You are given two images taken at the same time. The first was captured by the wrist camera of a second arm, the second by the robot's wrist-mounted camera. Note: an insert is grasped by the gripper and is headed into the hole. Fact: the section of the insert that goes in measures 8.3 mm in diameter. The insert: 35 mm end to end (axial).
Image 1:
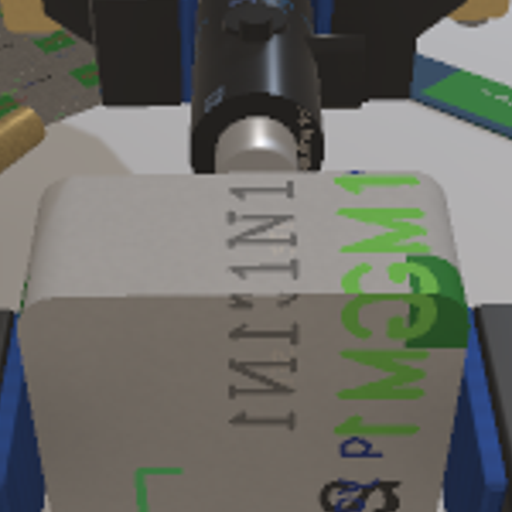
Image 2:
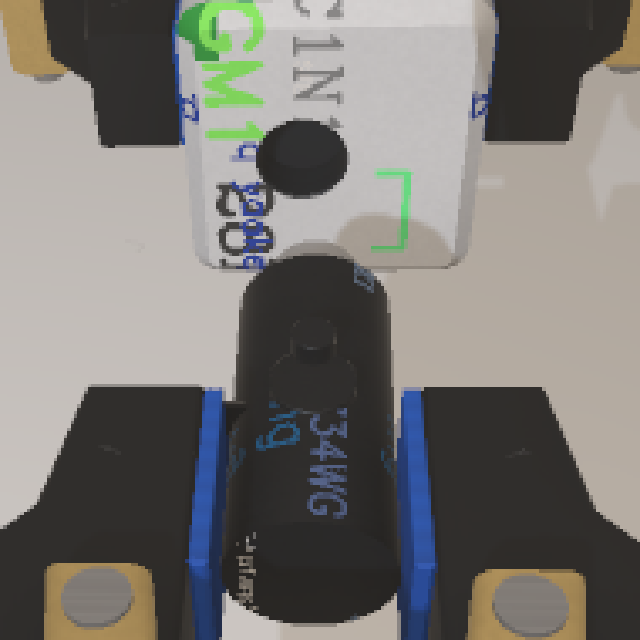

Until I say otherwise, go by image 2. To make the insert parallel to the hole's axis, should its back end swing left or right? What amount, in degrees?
0°

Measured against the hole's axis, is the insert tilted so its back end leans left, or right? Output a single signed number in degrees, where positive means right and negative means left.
0

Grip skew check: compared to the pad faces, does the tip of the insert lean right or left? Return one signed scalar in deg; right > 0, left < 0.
0

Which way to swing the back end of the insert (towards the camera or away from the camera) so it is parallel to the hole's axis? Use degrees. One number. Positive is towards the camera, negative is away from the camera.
+3

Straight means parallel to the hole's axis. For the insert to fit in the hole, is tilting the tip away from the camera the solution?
Yes

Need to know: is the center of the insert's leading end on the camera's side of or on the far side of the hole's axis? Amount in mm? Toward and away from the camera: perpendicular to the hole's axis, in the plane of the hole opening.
0 mm
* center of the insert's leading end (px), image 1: (257, 183)
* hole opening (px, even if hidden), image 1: (277, 318)
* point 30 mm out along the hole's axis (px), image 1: (270, 124)
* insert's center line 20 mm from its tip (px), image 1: (255, 82)
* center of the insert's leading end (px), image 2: (315, 272)
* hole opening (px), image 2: (302, 160)
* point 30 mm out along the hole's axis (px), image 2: (297, 347)
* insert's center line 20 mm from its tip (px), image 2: (312, 428)
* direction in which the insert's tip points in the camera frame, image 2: [0.06, -0.75, 0.65]
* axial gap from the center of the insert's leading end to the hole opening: 20 mm
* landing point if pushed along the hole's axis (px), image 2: (316, 158)
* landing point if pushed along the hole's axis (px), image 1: (259, 316)

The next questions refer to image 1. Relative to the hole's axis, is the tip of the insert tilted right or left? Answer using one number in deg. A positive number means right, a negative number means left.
0
